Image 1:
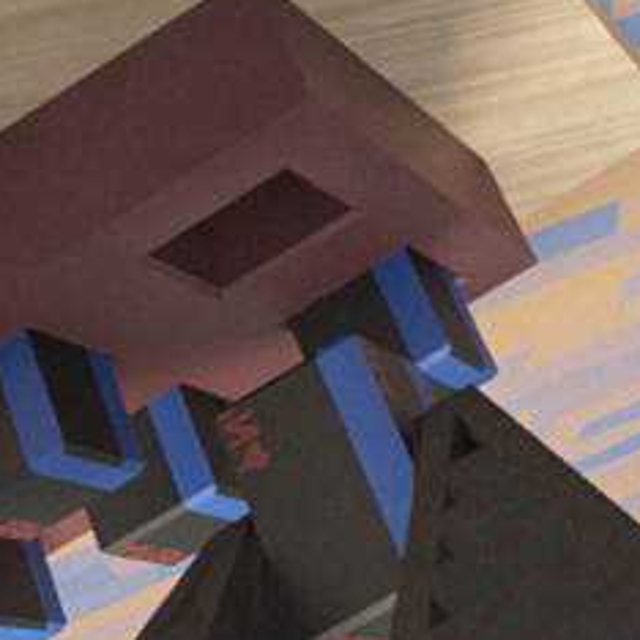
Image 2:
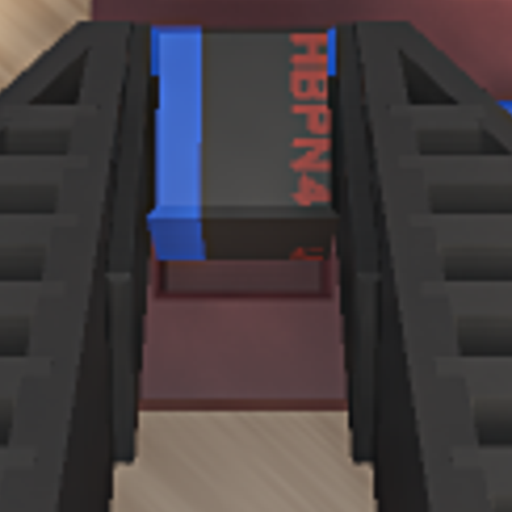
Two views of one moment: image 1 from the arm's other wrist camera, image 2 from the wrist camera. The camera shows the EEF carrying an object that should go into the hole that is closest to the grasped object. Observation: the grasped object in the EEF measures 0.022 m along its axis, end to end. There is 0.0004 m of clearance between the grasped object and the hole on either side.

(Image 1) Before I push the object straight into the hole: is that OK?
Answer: Yes. It's lined up and straight, so guide it straight in.
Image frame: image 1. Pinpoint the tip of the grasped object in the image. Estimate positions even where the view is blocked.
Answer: [316, 385]
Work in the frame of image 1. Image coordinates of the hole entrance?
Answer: [253, 237]
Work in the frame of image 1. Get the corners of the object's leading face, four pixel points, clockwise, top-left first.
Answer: [221, 409], [348, 333], [406, 362], [288, 432]
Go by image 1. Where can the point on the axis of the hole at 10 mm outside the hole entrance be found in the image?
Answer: [293, 331]
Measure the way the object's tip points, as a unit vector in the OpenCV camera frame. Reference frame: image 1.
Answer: [-0.39, -0.77, 0.50]
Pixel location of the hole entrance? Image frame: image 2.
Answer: [243, 205]
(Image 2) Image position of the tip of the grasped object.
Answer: [243, 172]
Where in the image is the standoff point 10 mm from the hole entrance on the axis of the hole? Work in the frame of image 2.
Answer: [243, 185]
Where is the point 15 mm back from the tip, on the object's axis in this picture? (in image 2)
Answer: [243, 135]
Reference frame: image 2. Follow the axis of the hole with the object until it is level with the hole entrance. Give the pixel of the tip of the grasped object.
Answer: [243, 204]
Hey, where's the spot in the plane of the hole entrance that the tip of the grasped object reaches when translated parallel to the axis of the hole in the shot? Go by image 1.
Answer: [253, 237]
